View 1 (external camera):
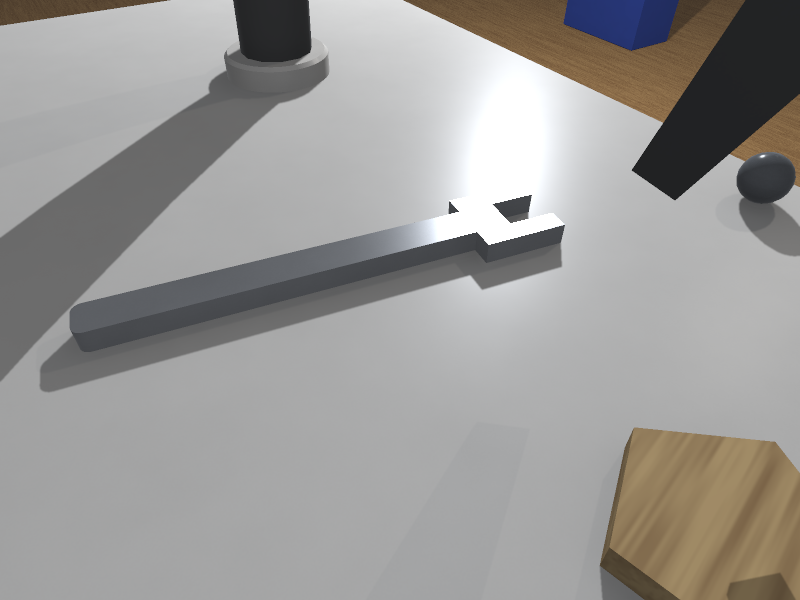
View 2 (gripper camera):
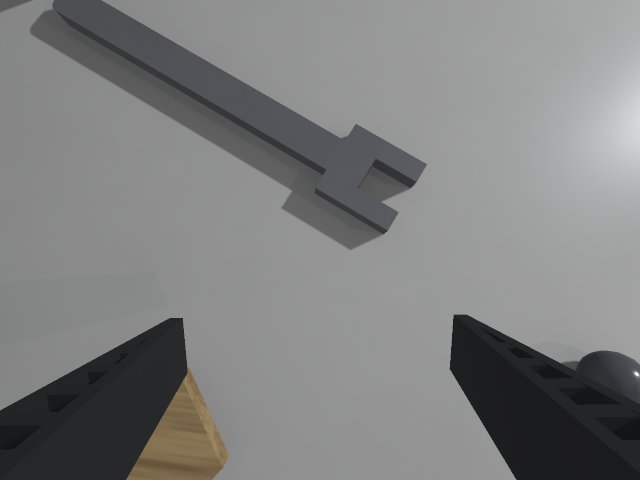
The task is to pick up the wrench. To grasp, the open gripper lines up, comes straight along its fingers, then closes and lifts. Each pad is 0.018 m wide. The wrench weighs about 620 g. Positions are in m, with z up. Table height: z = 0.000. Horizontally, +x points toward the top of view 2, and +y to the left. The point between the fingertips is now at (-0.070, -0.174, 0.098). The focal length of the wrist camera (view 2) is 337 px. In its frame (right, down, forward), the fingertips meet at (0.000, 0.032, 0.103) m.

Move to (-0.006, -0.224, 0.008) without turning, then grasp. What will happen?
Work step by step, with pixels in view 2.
Open fingertips: (335, 211) and (470, 210)
Their height above the table: 0.008 m
Way in: a finger hits the wrench at (334, 199).
Answer: A finger hits the wrench on the way in.

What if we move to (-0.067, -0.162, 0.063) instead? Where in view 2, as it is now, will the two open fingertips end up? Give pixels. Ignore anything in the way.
(190, 324) and (390, 321)

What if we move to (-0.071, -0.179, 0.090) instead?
(210, 346) and (459, 343)

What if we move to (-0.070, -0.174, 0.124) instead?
(140, 363) and (495, 358)

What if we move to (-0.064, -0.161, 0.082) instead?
(167, 320) and (397, 318)

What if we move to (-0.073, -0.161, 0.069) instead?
(180, 344) and (391, 341)

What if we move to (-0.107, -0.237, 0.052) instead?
(373, 419) and (565, 417)

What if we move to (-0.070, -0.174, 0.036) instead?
(235, 325) and (401, 323)
